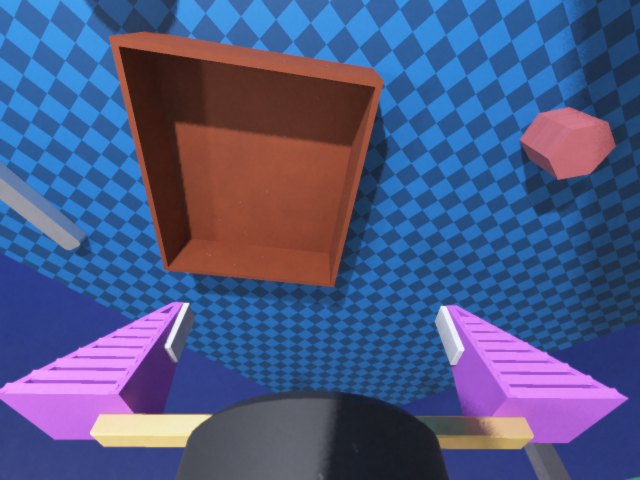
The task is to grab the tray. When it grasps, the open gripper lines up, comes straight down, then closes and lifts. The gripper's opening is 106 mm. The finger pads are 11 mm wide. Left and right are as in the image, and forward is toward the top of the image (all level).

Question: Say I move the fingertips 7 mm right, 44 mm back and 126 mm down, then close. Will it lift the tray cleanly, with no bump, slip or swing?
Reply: Yes
